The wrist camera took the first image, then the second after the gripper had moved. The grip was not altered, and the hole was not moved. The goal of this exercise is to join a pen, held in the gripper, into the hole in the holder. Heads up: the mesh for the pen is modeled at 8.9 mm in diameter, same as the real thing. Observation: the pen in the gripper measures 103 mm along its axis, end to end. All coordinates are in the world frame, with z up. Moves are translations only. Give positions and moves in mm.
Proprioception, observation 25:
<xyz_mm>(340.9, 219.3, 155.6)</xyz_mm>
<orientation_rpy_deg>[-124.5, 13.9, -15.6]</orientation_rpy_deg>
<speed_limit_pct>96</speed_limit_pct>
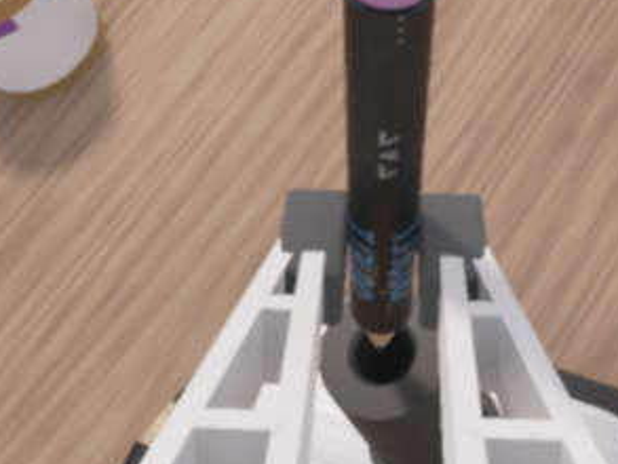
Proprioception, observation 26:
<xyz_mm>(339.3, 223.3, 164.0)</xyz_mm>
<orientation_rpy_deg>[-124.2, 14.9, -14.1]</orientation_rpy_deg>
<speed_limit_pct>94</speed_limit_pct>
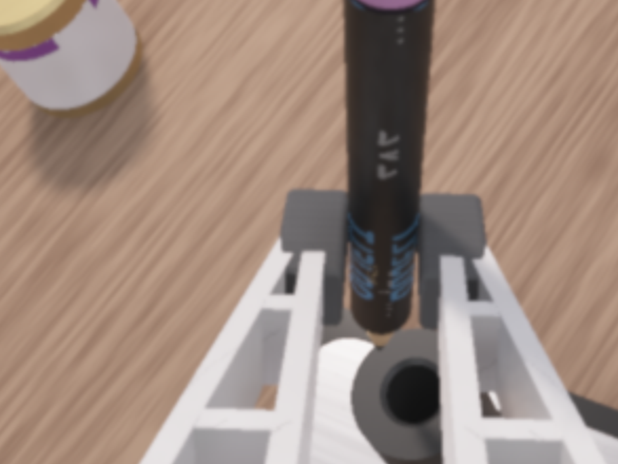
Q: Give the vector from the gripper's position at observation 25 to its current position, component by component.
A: (-1.6, 4.0, 8.4)
